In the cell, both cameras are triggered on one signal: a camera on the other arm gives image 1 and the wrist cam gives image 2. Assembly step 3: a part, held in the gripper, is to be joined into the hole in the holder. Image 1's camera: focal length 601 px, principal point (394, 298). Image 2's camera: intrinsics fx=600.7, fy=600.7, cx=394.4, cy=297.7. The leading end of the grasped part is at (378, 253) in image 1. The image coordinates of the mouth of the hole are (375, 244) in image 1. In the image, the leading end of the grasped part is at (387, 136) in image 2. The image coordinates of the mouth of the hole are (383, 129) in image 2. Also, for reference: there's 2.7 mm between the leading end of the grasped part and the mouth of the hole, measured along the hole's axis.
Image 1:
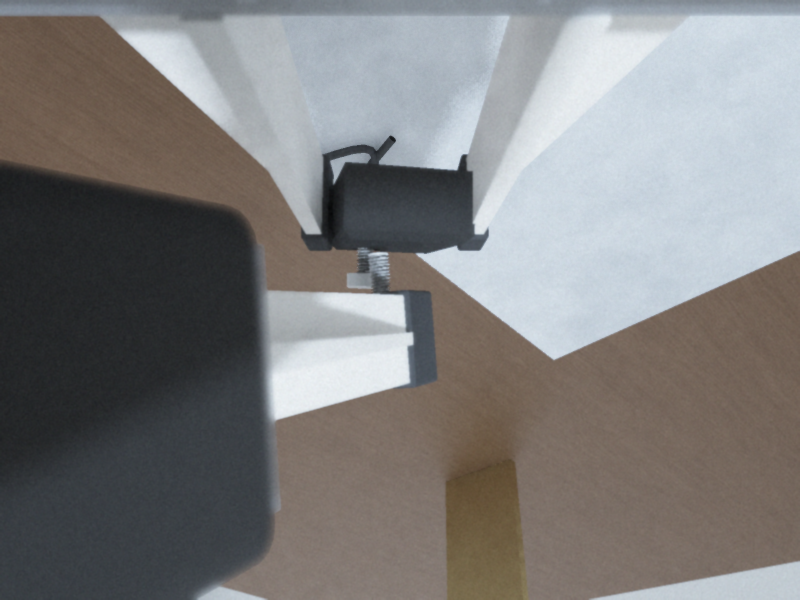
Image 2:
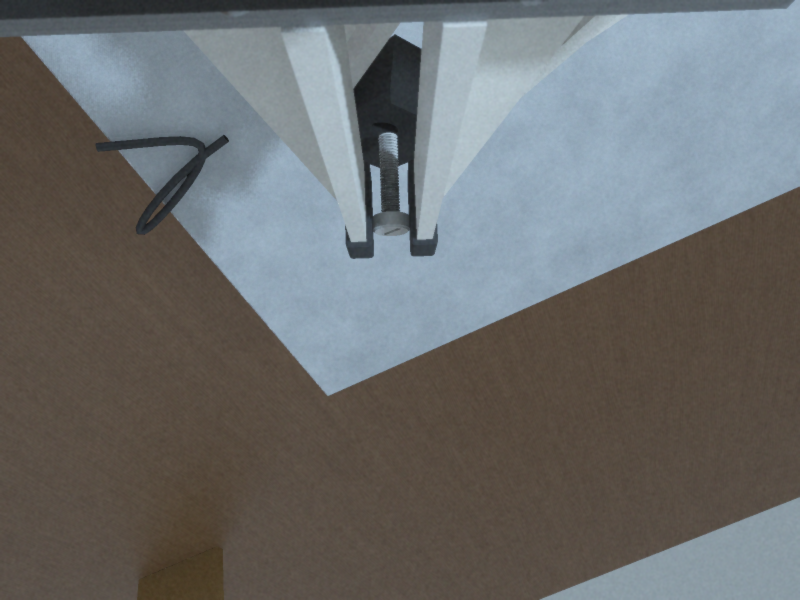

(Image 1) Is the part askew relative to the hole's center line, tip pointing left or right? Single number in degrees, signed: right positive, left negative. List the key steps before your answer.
Tip at (378, 253)
10 mm back along its center line: (380, 288)
If it were straight, that would be at (377, 288)
The difference has a component of 3.6 px right
At about 3.49 px/mm, that's 3.6 / 3.49 = 1.0 mm
Its tail end leans asin(1.0 / 10) = 6° that way, so its tip points left
Answer: -6
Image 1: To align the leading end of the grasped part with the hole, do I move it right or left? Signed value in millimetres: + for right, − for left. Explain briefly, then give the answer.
Tip at (378, 253), hole at (375, 244)
Gap along the axis ≈ 2.7 mm
Pushed straight in, it lands at (378, 244)
Its miss has a component of 3.5 px right
Scale that way ≈ 3.47 px/mm
Offset = 3.5 / 3.47 = 1.0 mm
Answer: -1.0
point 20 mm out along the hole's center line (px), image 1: (372, 313)
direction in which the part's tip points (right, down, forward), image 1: [-0.07, -1.00, 0.05]
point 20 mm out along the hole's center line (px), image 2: (378, 189)
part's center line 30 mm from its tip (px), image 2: (391, 229)
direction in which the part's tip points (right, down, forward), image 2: [-0.04, -0.99, 0.17]
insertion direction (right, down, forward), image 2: [0.08, -0.98, 0.17]
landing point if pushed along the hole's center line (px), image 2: (388, 128)
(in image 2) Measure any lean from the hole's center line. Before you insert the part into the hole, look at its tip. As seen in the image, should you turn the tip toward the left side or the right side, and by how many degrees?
The right side, 7 degrees
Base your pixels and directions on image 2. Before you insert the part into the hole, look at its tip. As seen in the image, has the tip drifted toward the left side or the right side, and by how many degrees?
The left side, 7 degrees
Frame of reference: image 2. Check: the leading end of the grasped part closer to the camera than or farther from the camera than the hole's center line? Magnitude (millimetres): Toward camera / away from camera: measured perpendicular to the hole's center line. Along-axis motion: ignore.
closer, 0.9 mm
